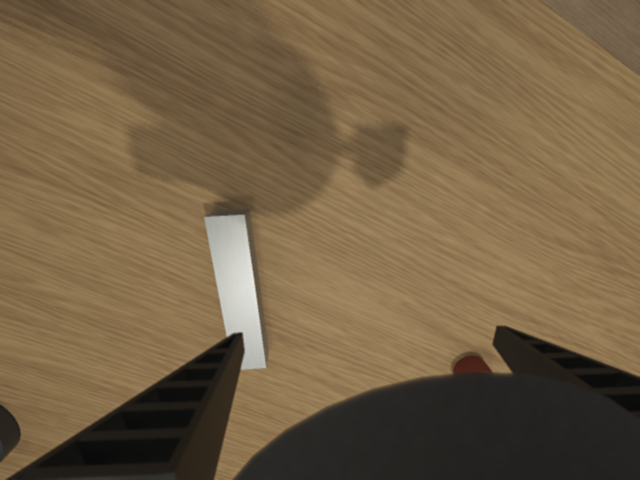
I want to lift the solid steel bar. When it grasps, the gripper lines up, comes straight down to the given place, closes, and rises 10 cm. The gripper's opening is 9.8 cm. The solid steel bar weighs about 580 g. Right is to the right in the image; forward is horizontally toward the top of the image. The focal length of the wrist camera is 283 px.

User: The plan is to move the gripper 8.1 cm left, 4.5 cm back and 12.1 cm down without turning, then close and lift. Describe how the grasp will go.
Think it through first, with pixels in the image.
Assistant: Open fingertips: (182, 291) and (301, 289)
Their height above the table: 0.4 cm
Way in: clear.
The fingers overlap it by 1.5 cm from their tips.
Width at the pads: 2.8 cm
Once gripped, the pads press on it head-on.
Weight: about 580 g
Center of mass: (241, 293), 0.1 cm horizontally from the middle of where it's gripped
The pads can hold that.
Answer: It's held firmly, and lifts cleanly.
